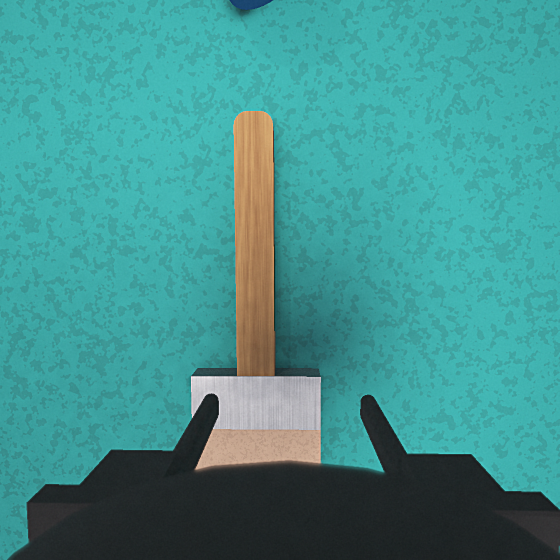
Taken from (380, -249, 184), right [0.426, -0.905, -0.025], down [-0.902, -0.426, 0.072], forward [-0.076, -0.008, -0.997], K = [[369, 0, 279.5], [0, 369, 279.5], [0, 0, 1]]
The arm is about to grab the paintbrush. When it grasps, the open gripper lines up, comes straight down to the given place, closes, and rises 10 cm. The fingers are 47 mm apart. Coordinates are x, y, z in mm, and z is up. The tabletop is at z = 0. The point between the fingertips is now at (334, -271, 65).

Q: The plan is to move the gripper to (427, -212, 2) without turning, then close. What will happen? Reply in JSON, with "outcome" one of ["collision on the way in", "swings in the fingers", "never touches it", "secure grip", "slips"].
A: {"outcome": "secure grip"}

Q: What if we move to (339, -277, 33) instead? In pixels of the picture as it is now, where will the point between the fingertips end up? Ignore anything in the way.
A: (306, 371)

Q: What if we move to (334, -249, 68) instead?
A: (227, 382)

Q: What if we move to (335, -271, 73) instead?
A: (291, 414)

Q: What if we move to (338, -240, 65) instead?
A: (208, 357)
